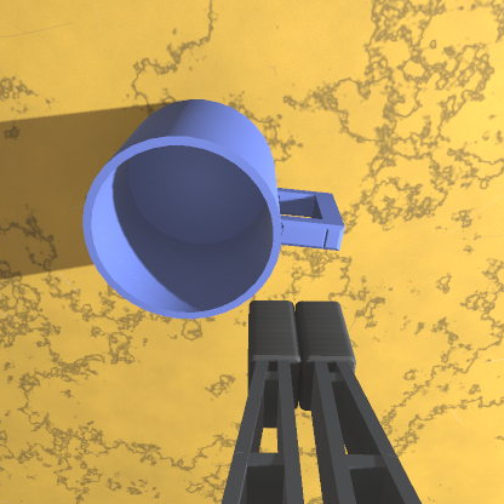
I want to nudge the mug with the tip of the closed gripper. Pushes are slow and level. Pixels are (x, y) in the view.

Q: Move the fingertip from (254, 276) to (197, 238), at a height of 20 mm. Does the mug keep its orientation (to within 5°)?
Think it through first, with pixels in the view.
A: In the view, it goes mostly left.
The center of mass is at (205, 199). Projected to the push's height, it's at (207, 191).
The push's line passes below the center of mass.
Pushing left, below the center of mass, turns it clockwise.
Answer: No.
